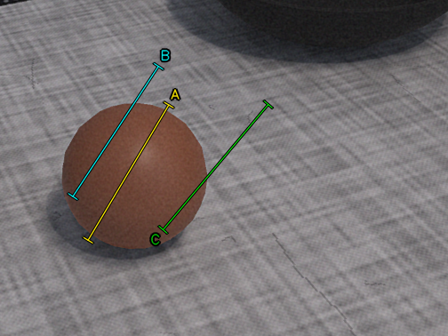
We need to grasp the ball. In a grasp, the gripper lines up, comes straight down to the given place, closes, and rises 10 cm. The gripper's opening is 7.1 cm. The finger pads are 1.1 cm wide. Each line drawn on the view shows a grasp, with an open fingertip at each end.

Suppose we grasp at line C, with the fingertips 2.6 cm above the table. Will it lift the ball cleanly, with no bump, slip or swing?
No
